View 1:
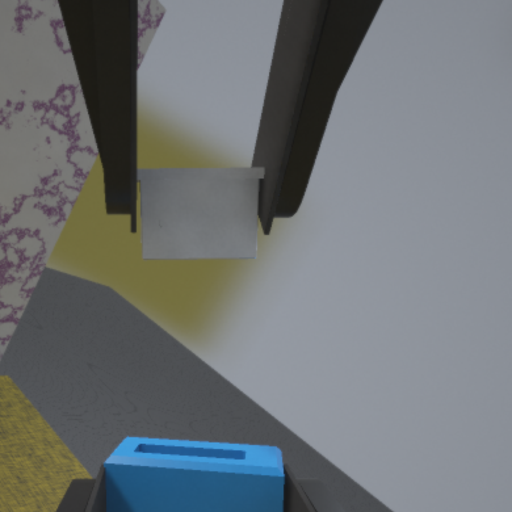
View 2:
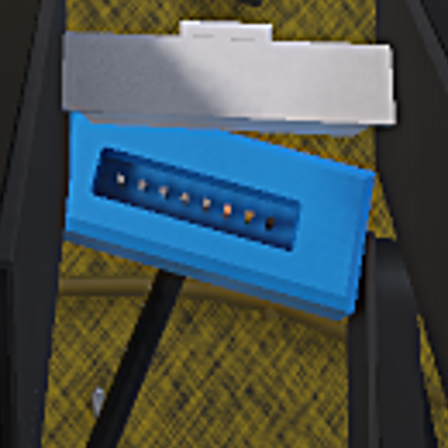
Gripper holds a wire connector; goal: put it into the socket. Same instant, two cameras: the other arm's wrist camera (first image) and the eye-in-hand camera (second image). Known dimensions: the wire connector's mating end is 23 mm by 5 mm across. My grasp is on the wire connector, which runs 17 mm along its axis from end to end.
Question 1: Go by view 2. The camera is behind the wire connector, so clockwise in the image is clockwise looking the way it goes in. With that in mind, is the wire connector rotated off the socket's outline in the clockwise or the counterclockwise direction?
It's rotated off in the counterclockwise direction.

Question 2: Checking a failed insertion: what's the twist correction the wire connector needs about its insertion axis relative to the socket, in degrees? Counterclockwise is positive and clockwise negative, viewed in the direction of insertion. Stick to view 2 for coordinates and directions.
-12°

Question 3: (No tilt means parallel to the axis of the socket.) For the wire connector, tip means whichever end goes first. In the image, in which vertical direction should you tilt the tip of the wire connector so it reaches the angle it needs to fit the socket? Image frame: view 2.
Down

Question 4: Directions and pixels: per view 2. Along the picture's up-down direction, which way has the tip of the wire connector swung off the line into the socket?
Upward

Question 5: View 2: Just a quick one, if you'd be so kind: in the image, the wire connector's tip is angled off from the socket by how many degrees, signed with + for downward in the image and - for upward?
-6°

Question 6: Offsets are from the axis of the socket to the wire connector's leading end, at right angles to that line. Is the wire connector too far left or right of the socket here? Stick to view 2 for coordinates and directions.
right

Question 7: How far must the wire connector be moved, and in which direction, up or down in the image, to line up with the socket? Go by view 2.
2.8 mm down

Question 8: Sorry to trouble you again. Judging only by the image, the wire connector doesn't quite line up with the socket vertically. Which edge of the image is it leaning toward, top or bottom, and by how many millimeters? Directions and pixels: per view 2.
Top, 2.8 mm

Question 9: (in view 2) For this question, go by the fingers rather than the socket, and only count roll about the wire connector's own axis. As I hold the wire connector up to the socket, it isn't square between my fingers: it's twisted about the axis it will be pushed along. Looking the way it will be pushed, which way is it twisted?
Clockwise

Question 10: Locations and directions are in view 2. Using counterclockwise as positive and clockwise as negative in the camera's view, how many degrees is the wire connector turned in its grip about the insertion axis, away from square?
-3°

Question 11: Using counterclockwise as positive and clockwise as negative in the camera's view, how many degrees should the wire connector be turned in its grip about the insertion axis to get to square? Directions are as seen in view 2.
+3°
